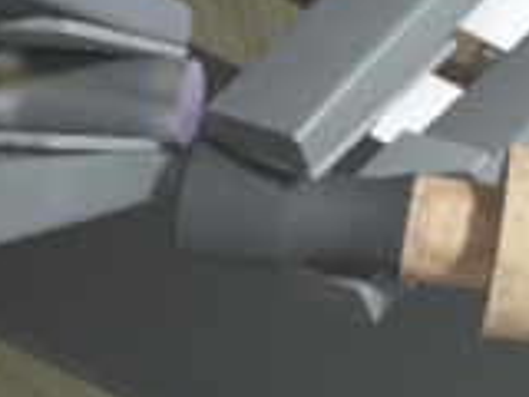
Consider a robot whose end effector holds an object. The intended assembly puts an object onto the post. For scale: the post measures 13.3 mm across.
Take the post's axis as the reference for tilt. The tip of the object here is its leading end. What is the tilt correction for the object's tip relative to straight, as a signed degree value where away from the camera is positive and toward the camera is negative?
+3°

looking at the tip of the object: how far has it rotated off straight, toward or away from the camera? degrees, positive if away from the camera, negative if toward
-3°

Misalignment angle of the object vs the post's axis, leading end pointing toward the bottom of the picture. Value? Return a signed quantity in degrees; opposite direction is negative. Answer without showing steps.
-3

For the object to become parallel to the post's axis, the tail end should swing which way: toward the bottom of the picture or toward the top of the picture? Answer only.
Up

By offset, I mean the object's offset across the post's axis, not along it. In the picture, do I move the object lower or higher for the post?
Move it higher in the picture.

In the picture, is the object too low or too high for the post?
It's too low in the picture.
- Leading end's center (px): [191, 196]
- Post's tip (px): [190, 102]
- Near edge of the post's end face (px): [178, 99]
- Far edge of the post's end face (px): [202, 105]
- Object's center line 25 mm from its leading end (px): [354, 218]
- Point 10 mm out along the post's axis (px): [256, 109]
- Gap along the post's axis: 1.7 mm
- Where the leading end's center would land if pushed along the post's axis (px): [179, 195]
